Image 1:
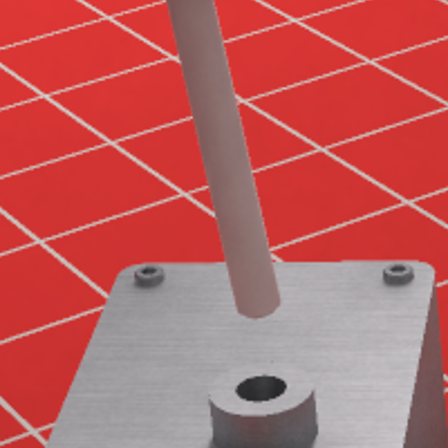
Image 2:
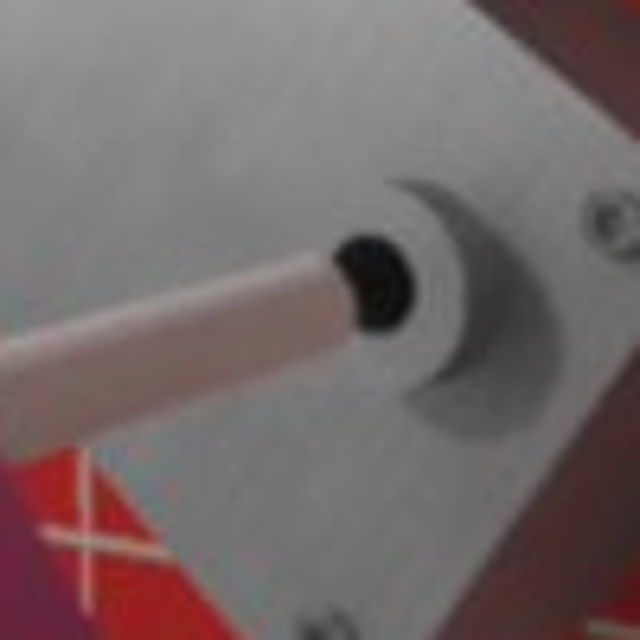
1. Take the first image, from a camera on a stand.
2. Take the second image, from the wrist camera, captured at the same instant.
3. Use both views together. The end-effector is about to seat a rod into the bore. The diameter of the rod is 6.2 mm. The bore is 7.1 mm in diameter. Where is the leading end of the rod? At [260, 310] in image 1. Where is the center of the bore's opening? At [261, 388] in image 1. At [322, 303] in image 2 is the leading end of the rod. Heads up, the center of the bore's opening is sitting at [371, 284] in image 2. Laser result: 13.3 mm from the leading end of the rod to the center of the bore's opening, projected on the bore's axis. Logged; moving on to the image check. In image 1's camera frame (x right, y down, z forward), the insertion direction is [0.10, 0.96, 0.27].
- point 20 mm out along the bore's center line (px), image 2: [236, 299]
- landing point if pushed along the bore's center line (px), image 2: [407, 293]
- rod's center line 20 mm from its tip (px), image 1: [230, 178]
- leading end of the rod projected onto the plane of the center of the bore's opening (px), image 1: [268, 397]
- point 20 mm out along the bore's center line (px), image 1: [247, 256]
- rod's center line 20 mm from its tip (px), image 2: [156, 355]
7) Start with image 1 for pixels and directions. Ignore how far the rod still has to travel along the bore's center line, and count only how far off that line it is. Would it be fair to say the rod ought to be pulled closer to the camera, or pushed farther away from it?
pushed
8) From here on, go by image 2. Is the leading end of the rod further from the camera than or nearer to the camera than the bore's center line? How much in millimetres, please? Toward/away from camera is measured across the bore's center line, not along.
nearer, 3 mm
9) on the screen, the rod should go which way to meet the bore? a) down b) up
b
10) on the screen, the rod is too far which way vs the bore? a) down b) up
a
